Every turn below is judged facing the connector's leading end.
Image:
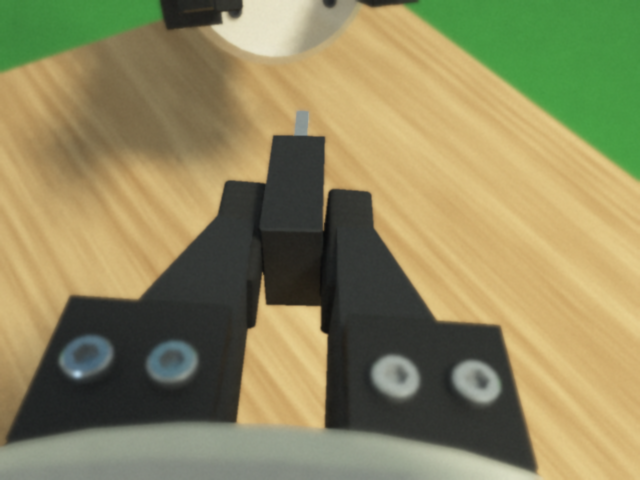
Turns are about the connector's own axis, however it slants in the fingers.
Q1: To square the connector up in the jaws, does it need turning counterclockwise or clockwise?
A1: Counterclockwise

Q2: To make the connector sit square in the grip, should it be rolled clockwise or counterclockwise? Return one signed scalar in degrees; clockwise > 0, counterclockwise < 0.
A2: -4.1
